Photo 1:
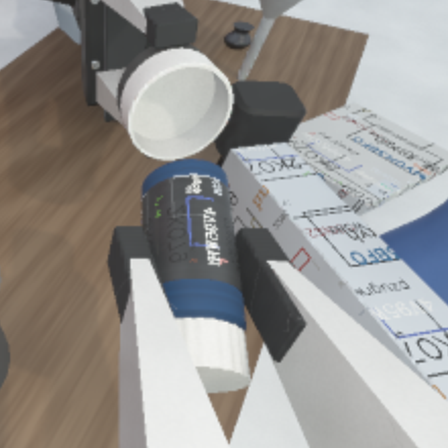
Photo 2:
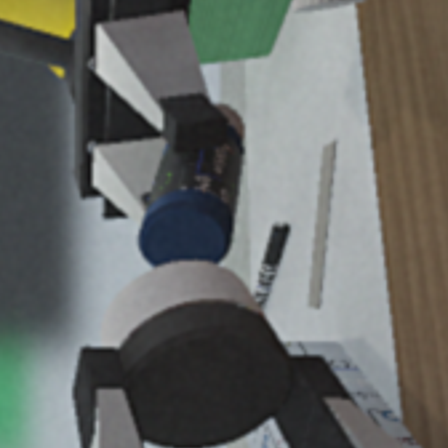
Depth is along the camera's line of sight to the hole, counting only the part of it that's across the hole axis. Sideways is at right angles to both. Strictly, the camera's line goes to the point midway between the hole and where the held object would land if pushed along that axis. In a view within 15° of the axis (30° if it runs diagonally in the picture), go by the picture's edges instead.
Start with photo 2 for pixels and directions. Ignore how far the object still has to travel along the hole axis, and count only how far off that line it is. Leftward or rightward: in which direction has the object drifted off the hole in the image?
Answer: Rightward
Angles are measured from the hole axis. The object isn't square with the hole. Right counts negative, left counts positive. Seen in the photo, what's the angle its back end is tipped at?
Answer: -20.3°
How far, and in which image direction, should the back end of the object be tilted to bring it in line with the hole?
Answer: 20.3° to the left
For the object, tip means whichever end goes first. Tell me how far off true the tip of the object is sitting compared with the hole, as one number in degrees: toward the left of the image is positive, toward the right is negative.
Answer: 20.3°
